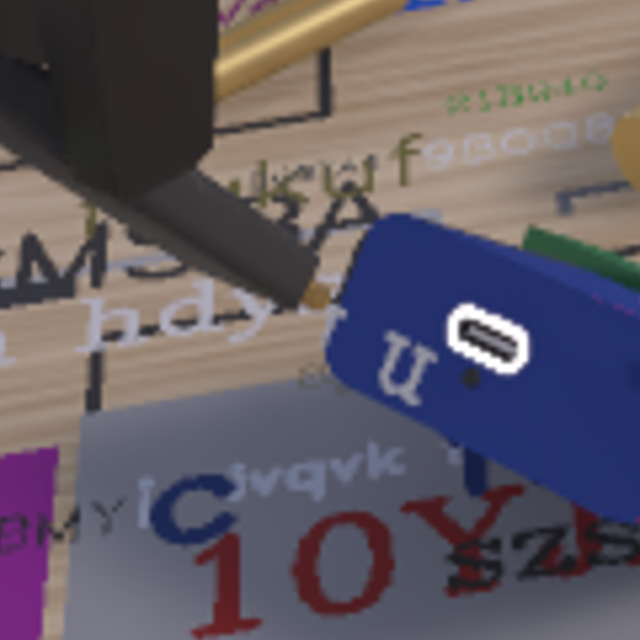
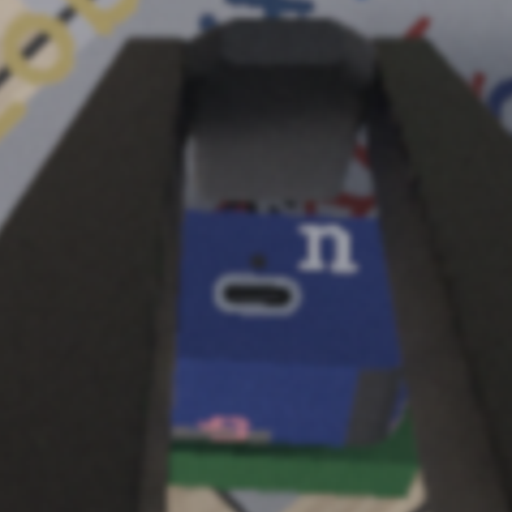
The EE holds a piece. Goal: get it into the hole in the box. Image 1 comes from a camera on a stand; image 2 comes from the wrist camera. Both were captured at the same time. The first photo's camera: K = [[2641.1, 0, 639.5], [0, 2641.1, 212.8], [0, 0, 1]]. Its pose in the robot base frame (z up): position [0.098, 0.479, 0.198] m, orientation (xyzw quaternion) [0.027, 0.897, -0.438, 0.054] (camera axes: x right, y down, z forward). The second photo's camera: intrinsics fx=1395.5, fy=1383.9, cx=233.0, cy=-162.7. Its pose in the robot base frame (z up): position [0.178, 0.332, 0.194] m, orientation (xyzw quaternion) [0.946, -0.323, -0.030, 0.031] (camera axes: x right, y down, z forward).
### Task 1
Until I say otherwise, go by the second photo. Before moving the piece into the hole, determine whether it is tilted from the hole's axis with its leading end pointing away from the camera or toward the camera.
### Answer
away

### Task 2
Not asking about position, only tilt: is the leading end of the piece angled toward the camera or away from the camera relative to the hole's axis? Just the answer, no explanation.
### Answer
away

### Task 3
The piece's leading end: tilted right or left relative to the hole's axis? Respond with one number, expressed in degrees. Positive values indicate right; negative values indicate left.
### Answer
-1

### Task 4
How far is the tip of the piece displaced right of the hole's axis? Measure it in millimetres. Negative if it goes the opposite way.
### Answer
0.6
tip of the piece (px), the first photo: [298, 290]
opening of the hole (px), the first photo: [487, 339]
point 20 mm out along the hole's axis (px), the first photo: [363, 308]
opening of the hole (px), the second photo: [257, 294]
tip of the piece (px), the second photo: [266, 189]
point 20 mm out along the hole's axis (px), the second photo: [259, 224]
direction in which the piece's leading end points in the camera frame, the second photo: [0.00, 0.46, 0.89]
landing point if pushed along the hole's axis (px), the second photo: [262, 295]
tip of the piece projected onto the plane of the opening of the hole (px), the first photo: [483, 336]

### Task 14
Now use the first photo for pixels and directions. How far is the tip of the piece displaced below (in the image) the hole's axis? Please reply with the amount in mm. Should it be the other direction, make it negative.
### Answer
-0.2
